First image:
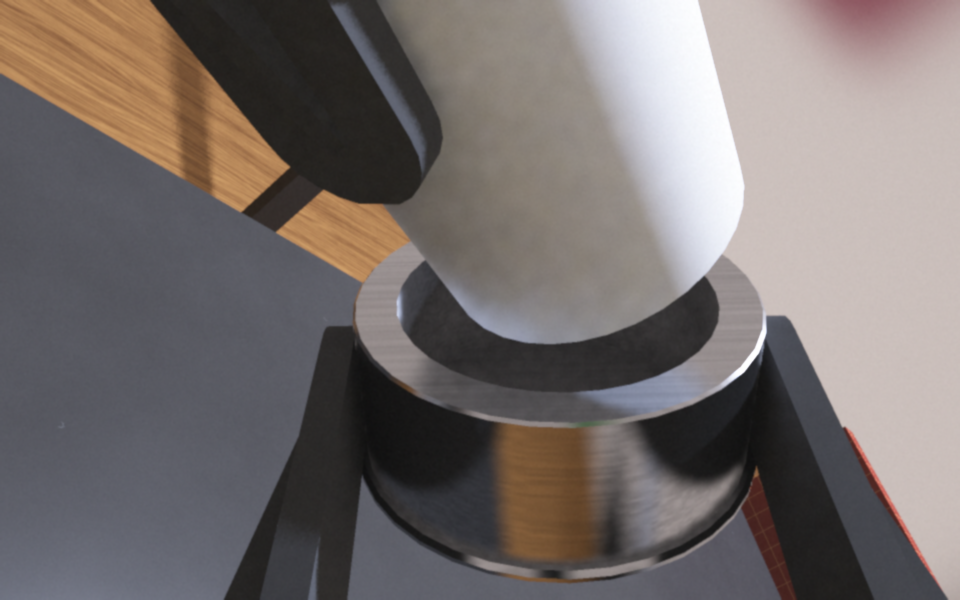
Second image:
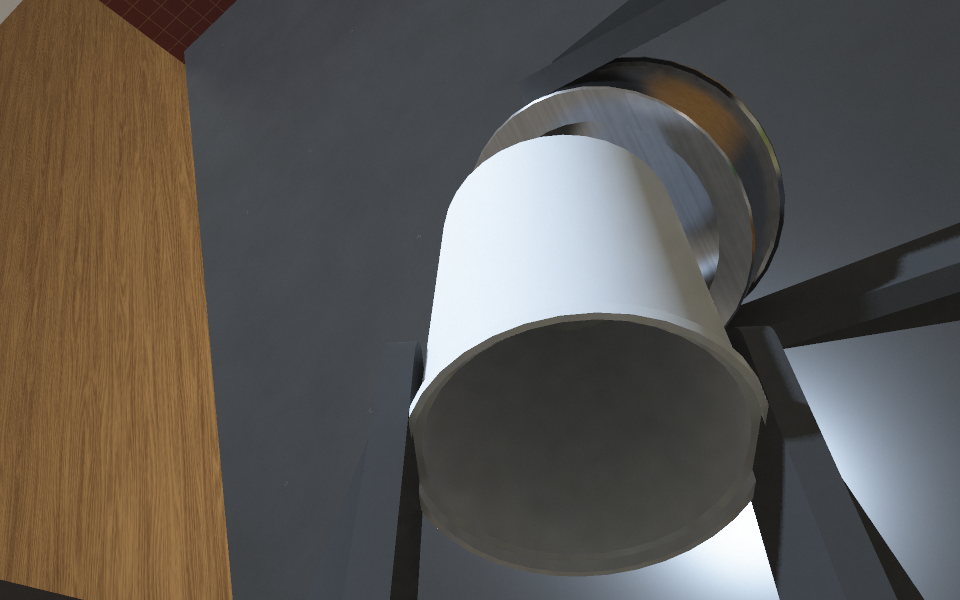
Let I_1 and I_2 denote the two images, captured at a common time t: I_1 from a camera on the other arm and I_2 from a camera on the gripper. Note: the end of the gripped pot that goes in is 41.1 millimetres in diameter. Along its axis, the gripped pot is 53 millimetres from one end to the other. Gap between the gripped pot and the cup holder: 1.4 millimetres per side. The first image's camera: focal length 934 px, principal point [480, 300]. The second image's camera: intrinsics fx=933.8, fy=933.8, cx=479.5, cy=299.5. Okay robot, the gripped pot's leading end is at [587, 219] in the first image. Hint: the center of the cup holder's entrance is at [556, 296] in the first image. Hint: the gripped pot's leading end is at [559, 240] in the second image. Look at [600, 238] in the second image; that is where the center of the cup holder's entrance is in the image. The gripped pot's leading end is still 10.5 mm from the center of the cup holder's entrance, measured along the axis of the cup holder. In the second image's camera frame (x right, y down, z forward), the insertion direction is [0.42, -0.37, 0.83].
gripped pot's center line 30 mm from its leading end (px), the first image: [498, 39]
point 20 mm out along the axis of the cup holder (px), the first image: [558, 161]
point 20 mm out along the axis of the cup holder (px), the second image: [562, 276]
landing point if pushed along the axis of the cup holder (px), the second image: [579, 222]
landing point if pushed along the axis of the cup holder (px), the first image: [585, 287]
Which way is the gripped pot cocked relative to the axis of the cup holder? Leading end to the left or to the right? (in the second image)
left
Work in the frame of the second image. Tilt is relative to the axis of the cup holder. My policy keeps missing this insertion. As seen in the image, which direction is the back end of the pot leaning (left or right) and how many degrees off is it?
Right, 24 degrees
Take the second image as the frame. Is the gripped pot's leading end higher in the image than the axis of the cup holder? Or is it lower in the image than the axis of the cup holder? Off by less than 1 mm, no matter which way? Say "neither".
higher
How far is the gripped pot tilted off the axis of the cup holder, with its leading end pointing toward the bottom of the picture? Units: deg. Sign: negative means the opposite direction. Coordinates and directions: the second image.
-12
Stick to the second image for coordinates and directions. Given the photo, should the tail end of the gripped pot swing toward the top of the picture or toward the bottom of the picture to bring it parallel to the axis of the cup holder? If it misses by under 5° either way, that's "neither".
up
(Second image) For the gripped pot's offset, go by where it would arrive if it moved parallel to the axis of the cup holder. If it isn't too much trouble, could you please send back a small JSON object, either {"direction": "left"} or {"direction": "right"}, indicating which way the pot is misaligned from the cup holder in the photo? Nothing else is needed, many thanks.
{"direction": "left"}
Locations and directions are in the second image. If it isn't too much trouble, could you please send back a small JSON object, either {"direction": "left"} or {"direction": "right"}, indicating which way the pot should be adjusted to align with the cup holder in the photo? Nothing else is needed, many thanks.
{"direction": "right"}
